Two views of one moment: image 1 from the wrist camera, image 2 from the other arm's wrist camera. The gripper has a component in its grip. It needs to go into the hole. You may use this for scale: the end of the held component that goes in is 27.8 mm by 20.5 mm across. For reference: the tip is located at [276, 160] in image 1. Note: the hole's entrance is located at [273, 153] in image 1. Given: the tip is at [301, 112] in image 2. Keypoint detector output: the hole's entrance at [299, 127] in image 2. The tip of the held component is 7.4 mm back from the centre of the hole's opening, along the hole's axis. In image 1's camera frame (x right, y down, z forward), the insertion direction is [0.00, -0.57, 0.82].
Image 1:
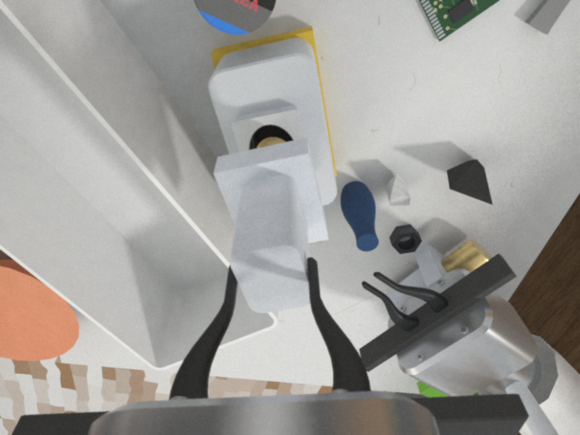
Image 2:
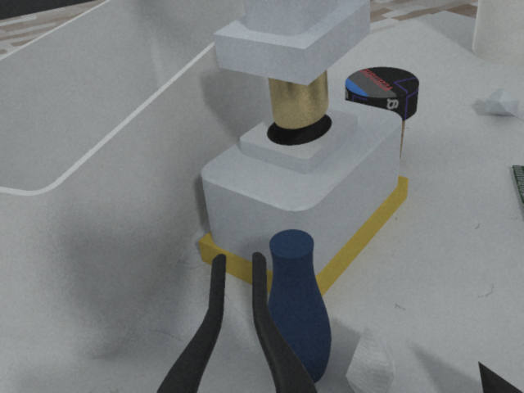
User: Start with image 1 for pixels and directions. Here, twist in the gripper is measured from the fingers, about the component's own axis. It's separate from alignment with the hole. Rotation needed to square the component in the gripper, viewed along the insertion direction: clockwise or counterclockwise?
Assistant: Clockwise
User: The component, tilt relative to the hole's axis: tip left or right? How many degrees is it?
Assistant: Left, 1.0°
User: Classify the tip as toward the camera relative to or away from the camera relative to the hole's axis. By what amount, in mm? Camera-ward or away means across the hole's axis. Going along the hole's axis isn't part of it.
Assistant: 0.0 mm
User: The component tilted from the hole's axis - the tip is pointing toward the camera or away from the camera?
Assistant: Toward
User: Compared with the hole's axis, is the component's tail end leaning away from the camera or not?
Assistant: Yes
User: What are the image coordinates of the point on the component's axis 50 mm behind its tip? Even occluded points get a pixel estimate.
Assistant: [274, 223]
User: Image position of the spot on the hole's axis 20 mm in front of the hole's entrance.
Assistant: [272, 172]
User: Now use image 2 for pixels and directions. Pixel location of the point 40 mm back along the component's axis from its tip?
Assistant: [292, 16]
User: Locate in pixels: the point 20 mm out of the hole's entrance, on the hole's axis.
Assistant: [297, 82]
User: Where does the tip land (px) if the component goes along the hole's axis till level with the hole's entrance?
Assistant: [301, 128]
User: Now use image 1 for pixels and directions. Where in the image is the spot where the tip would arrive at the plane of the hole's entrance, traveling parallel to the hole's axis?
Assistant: [276, 153]
